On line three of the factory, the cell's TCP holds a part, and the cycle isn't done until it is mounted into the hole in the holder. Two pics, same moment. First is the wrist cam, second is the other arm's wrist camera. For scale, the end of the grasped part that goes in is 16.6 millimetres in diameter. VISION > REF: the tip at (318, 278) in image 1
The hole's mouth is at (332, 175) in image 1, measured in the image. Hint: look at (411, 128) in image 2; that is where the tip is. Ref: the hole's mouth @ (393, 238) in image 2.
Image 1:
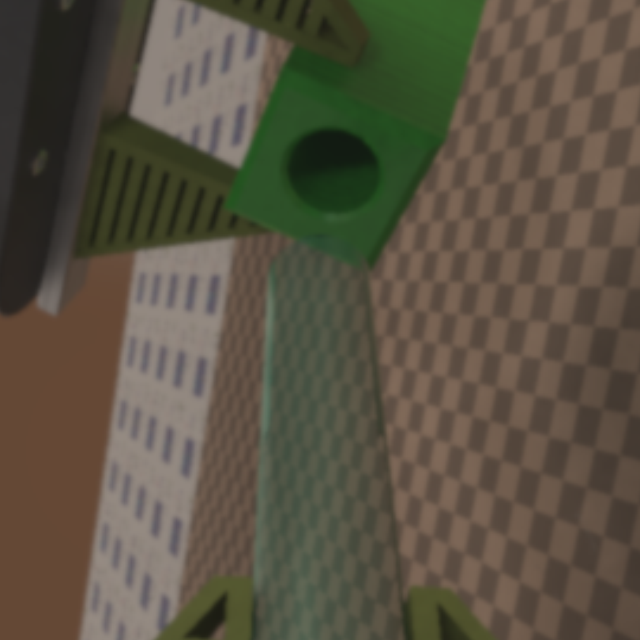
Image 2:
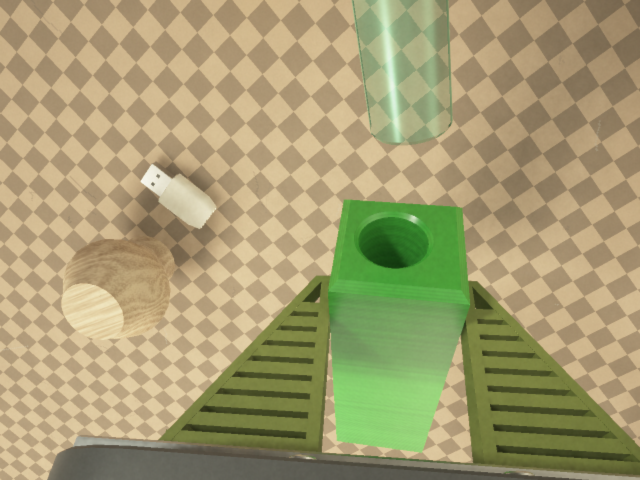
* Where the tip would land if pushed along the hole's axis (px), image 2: (400, 225)
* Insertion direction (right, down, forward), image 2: [0.05, 0.68, 0.73]
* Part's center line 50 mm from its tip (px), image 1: (323, 463)

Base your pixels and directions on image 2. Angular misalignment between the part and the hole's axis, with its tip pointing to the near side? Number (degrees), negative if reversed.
9

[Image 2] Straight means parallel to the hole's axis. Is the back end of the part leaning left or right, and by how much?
Left, 11°
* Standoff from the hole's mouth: 28.3 mm
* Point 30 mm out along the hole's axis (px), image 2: (403, 134)
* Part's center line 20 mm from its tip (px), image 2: (401, 25)
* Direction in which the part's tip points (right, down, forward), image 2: [0.20, 0.80, 0.57]
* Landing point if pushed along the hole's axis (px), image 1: (351, 192)

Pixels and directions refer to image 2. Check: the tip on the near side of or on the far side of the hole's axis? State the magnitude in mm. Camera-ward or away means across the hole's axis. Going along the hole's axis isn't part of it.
Far side, 4.6 mm

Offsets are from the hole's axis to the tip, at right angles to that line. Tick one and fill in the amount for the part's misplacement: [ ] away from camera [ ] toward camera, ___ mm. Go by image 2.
Away from camera, 4.6 mm
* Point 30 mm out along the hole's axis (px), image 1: (294, 265)
